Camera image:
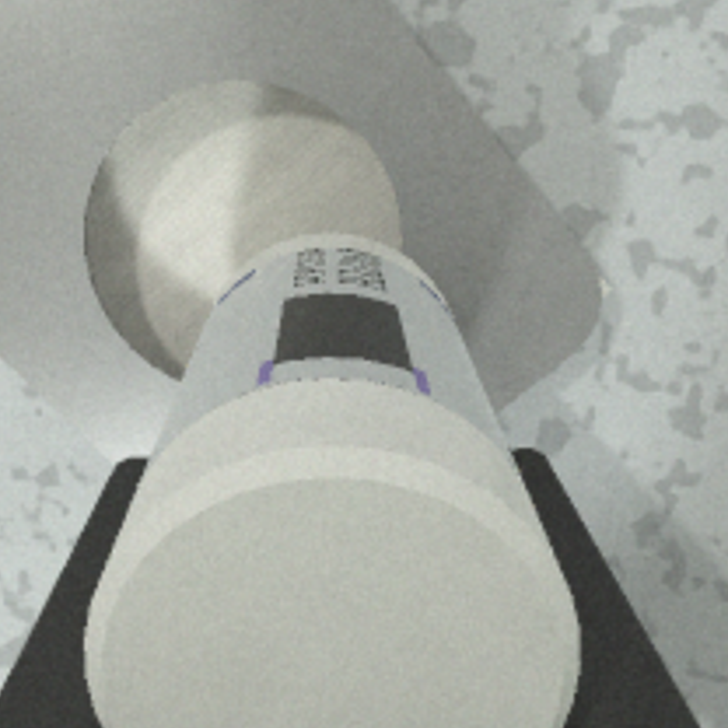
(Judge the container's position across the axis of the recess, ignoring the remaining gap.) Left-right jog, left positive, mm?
18 mm

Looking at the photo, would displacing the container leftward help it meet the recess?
Yes

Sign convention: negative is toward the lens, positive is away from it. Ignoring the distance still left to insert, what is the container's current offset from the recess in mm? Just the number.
18
